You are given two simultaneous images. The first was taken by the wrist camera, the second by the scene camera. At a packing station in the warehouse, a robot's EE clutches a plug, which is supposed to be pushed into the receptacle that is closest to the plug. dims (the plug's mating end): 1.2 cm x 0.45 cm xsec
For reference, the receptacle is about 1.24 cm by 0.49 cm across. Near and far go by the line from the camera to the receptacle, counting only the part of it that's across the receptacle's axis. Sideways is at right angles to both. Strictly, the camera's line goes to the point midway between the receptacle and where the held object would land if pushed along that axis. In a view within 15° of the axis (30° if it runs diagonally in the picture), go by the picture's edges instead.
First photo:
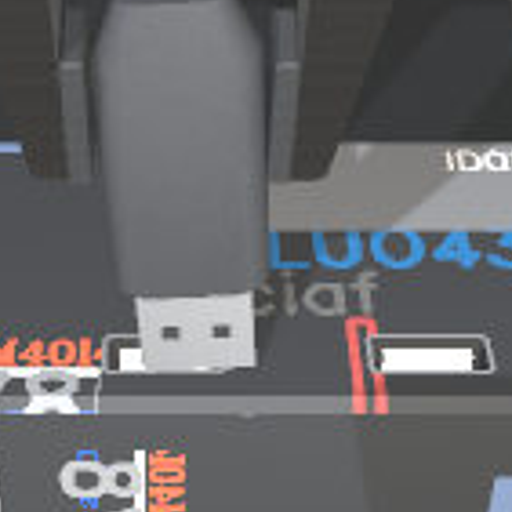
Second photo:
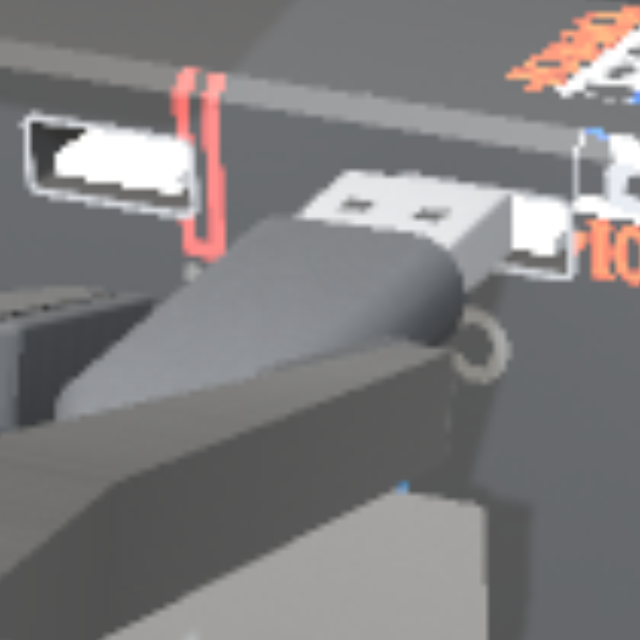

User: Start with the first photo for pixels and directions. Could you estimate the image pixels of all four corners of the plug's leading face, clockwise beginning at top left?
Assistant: (144, 343), (254, 338), (256, 368), (143, 373)
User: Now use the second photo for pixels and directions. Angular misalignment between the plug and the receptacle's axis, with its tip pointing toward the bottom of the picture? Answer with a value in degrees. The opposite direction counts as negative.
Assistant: -2
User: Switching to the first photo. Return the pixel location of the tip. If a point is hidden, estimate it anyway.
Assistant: (199, 355)
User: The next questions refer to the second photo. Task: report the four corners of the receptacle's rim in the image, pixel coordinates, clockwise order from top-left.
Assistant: (400, 179), (566, 206), (568, 274), (403, 247)
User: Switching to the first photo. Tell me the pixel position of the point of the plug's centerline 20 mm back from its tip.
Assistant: (187, 212)
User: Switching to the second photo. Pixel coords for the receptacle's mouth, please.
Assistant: (484, 227)
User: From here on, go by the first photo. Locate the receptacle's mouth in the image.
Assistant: (164, 354)
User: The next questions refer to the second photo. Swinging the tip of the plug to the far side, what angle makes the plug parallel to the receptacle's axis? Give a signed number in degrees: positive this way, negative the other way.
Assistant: -3
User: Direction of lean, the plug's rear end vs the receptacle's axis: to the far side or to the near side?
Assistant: near side
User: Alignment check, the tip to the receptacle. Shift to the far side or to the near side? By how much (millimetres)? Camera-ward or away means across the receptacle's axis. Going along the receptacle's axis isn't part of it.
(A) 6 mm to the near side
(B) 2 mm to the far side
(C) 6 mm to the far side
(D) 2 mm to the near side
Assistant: D
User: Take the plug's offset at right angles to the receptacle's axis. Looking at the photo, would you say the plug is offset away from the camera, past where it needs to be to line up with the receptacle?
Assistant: Yes
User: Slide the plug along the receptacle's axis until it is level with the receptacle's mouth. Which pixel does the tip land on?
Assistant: (434, 207)
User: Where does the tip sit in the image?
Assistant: (430, 210)
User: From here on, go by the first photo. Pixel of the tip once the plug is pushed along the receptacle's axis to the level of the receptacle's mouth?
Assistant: (199, 359)
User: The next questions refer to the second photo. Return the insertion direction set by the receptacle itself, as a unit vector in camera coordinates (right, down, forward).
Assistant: [0.41, -0.35, 0.84]
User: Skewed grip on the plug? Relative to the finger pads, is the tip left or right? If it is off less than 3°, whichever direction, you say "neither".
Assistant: left
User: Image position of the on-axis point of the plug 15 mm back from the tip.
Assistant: (337, 294)
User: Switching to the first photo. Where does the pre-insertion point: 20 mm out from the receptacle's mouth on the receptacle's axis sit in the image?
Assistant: (163, 211)
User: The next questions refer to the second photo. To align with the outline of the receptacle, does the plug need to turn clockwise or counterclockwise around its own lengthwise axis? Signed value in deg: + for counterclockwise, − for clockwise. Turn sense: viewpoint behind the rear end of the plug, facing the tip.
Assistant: 0
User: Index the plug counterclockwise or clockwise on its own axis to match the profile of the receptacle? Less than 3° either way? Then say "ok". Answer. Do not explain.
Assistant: ok
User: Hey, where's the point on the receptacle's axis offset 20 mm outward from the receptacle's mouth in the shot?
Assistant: (342, 338)
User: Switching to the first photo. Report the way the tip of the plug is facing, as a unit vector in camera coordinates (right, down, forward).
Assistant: [0.07, 0.77, 0.64]
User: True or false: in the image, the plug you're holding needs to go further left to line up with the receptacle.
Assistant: True
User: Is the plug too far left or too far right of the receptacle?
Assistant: right
